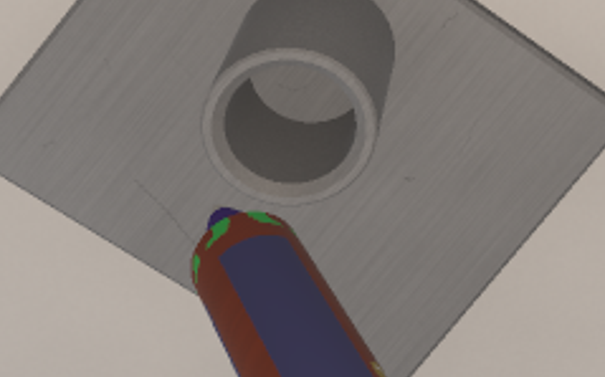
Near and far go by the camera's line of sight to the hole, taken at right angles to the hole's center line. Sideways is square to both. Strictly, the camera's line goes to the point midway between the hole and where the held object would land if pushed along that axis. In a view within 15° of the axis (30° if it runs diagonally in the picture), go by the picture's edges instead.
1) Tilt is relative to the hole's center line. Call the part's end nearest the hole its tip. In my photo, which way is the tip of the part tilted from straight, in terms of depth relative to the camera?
Away from the camera
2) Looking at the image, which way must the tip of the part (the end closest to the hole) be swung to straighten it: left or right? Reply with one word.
right
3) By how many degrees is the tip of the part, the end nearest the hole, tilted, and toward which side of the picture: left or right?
19° to the left
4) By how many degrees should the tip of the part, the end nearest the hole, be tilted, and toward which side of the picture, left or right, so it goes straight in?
19° to the right
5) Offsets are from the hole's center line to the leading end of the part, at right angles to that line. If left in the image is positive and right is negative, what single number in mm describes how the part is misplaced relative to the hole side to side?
+4.4 mm
